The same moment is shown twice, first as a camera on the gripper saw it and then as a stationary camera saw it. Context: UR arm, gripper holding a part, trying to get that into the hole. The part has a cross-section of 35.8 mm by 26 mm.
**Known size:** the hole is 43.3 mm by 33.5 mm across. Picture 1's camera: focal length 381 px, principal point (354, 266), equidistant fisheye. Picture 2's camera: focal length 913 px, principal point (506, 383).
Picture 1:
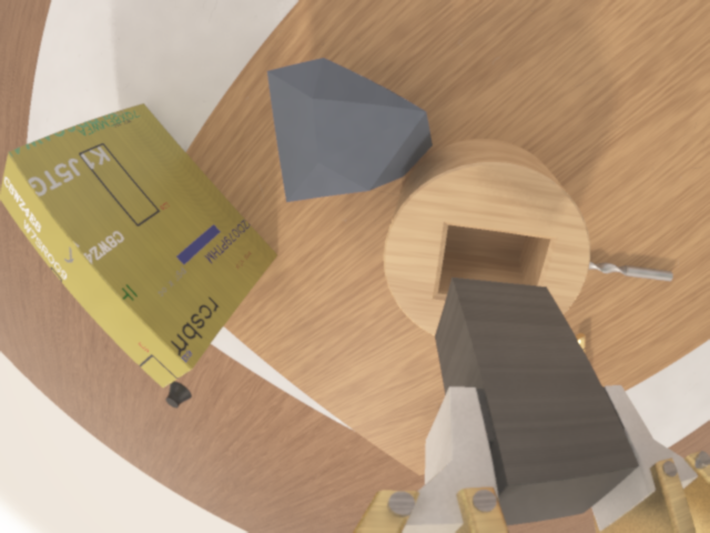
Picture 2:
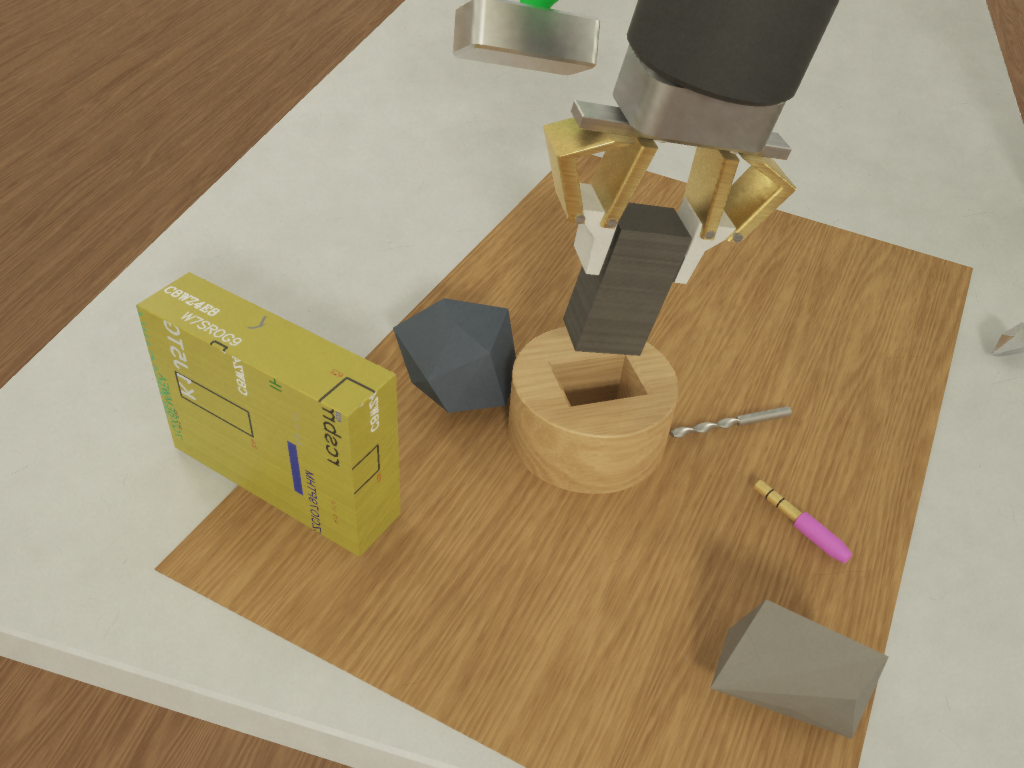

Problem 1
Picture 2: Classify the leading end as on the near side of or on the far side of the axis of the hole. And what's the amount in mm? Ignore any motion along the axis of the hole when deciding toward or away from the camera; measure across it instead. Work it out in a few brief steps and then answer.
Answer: Picture 2: leading end at (601, 337), hole at (599, 376)
Picture 1: leading end at (490, 312), hole at (493, 269)
Let g be the gap along the axis, d the offset away from picture 2's camera, and s the offset to the right in picture 2
s ≈ -2.6 mm
In picture 2 it looks 20.0 mm out along the axis: 0.75 g + 0.66 d = 20.0
In picture 1 it looks 14.5 mm out along the axis: 0.52 g - 0.59 d + 0.62 s = 14.5
Solving: g = 28.6 mm, d = -2.1 mm
So: 2.1 mm to the near side

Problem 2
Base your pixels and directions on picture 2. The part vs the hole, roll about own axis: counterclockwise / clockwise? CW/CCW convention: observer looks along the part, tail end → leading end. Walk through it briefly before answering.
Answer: Across its leading end, its midline runs from (568, 334) to (632, 339)
Matched to the hole, that would run from (569, 336) to (631, 338)
So it's rolled about 5° clockwise
So: clockwise

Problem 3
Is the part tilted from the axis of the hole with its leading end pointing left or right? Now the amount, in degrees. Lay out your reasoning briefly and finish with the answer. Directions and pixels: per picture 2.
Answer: Leading end at (601, 337)
50 mm back along its center line: (633, 257)
If it were straight, that would be at (614, 257)
The difference has a component of 18.7 px right
At about 2.1 px/mm, that's 18.7 / 2.1 = 8.9 mm
Its tail end leans asin(8.9 / 50) = 10° that way, so its leading end points left
So: 10° left

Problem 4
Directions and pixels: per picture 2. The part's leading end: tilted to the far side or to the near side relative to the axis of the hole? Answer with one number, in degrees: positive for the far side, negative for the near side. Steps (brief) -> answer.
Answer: Leading end at (601, 337)
50 mm back along its center line: (633, 257)
If it were straight, that would be at (614, 257)
The difference has a component of 4.3 px to the far side
At about 1.18 px/mm, that's 4.3 / 1.18 = 3.6 mm
Its tail end leans asin(3.6 / 50) = 4° that way, so its leading end points to the near side
So: -4
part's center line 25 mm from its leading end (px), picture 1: (509, 363)
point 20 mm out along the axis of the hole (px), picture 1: (497, 297)
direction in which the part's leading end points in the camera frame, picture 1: [0.03, -0.54, 0.84]
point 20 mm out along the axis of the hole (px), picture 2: (604, 348)
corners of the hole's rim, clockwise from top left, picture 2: (551, 362), (625, 351), (648, 391), (571, 403)
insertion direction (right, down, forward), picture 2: [-0.06, 0.73, 0.68]
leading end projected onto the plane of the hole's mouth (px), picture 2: (594, 378)
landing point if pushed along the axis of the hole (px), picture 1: (485, 270)

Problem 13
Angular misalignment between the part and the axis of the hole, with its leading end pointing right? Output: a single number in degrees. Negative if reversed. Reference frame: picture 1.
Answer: -10

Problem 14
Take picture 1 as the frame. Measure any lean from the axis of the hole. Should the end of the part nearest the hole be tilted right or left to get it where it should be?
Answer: right
